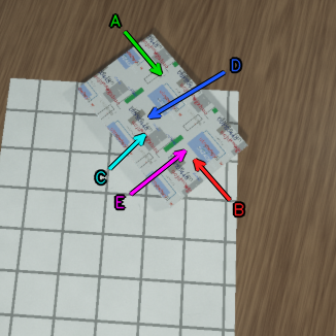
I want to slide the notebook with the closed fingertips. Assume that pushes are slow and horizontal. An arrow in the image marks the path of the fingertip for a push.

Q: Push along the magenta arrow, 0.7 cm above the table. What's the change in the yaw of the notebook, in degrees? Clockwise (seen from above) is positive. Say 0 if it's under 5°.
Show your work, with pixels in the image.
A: The push goes from (131, 193) to (184, 151).
In the image, it goes mostly right.
The center of mass is at (160, 118).
The push's line passes below the center of mass.
Pushing right, below the center of mass, turns it counterclockwise.
Answer: -27
